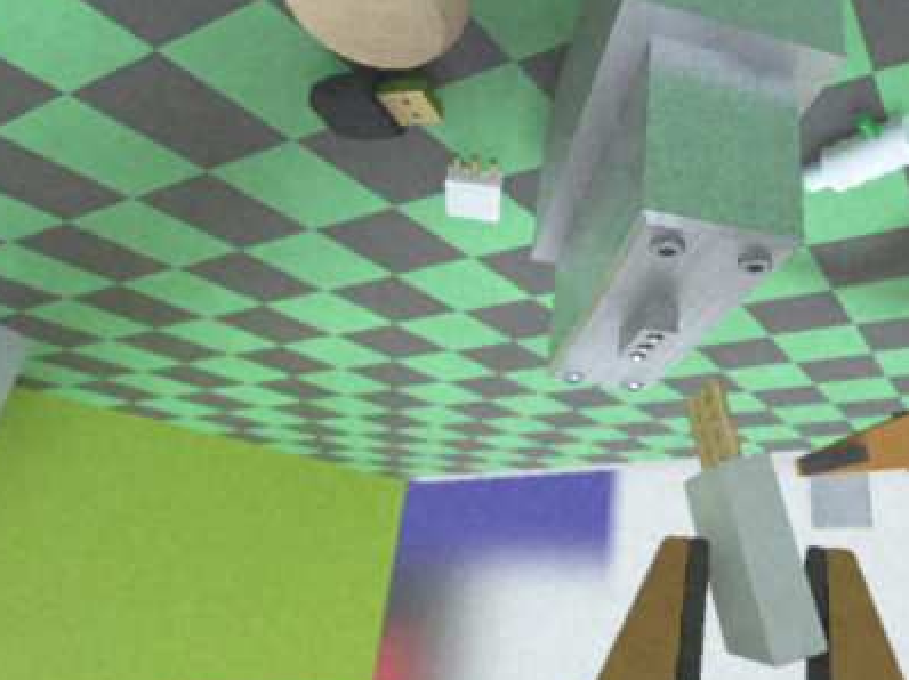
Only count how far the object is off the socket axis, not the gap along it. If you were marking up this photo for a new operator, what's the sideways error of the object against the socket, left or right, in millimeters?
Right, 8.2 mm
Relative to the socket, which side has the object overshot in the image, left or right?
Right
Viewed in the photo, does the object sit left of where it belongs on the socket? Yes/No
No
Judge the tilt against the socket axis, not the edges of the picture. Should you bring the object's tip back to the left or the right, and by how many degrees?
The right, 16°
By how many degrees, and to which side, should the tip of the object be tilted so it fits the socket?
16° to the right
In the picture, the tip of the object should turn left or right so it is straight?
right
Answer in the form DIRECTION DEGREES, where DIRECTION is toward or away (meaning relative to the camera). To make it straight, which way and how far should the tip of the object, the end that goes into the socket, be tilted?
away 6
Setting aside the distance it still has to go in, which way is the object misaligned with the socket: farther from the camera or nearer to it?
Nearer
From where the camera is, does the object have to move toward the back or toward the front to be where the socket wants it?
back
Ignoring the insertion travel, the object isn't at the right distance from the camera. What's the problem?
It's too close to the camera.
